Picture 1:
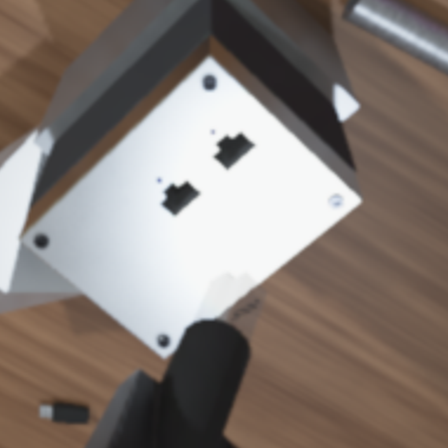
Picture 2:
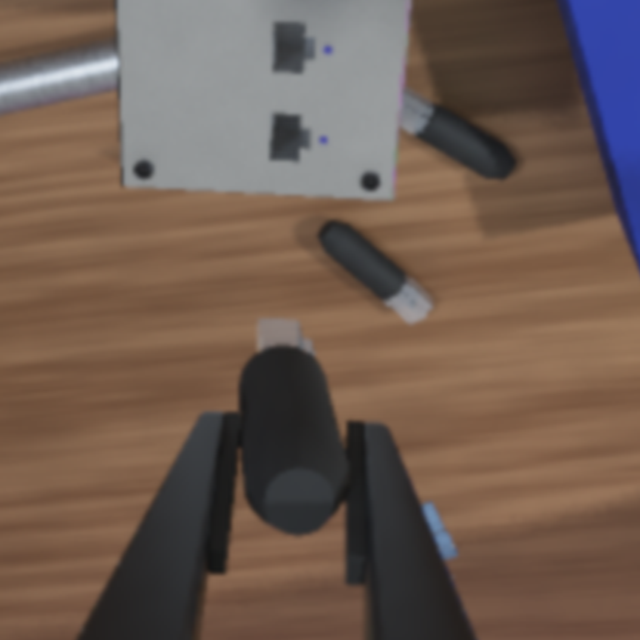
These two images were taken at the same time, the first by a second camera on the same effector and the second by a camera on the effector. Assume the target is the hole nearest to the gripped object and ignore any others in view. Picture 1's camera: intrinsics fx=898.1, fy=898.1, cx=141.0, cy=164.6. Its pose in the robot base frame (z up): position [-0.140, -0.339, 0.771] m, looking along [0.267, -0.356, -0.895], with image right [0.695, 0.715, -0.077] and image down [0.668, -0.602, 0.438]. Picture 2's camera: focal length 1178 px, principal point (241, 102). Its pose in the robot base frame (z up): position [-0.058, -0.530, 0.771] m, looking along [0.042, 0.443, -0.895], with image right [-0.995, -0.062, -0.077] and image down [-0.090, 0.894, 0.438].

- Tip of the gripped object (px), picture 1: (237, 292)
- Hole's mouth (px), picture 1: (234, 151)
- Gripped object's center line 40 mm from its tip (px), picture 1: (176, 443)
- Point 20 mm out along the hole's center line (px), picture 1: (235, 183)
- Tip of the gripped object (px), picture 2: (277, 352)
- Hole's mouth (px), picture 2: (285, 137)
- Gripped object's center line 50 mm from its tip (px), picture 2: (298, 497)
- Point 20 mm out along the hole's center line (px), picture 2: (281, 182)
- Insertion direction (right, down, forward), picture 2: [0.08, -0.44, 0.90]
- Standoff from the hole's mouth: 73.8 mm
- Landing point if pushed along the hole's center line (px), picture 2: (293, 143)
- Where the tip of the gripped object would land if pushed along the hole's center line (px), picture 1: (232, 144)
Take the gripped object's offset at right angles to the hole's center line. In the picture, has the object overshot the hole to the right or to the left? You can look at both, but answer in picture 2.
It has overshot to the right.
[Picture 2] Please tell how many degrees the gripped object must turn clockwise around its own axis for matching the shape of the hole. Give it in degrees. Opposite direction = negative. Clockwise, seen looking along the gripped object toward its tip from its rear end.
0
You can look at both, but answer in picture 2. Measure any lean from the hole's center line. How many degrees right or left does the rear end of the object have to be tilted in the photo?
4° left.
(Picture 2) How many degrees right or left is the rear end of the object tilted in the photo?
4° right.
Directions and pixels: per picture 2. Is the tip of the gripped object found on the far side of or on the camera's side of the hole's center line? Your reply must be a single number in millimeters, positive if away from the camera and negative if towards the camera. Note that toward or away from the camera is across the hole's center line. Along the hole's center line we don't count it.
1.1
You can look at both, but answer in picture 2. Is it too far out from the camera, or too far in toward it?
Too far out from the camera, 1.1 mm.
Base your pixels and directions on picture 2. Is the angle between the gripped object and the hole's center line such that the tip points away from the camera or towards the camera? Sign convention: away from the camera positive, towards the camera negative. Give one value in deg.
18
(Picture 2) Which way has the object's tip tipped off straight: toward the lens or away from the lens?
Away from the lens, by 18°.
